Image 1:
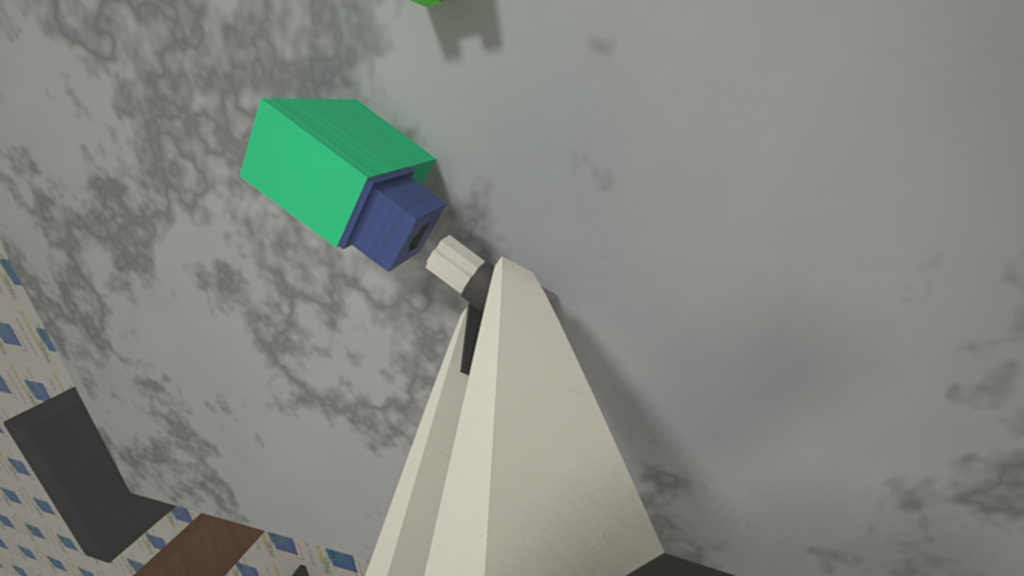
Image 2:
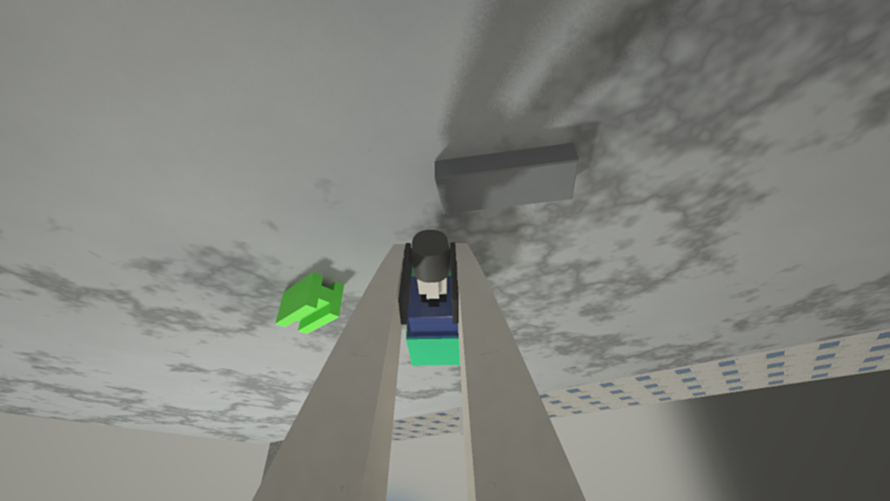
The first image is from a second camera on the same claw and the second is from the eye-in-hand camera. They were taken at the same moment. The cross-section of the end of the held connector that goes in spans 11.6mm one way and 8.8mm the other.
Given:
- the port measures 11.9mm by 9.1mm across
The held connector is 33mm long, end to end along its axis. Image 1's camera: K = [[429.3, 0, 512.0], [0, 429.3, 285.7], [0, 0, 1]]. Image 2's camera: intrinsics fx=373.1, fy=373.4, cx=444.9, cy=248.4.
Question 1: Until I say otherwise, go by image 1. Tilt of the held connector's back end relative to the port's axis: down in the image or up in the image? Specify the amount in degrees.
0°
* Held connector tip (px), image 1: (437, 250)
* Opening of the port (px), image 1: (418, 237)
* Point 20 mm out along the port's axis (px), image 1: (467, 273)
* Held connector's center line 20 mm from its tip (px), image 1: (485, 286)
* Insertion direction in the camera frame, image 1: [-0.80, -0.60, 0.00]
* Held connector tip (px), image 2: (432, 287)
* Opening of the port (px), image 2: (433, 295)
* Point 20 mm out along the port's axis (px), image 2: (432, 272)
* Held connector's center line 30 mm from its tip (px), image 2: (430, 247)
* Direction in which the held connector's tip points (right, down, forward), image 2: [0.01, 0.58, 0.82]
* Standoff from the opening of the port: 7.5 mm
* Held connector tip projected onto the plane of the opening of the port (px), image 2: (433, 295)
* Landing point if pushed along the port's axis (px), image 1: (419, 237)
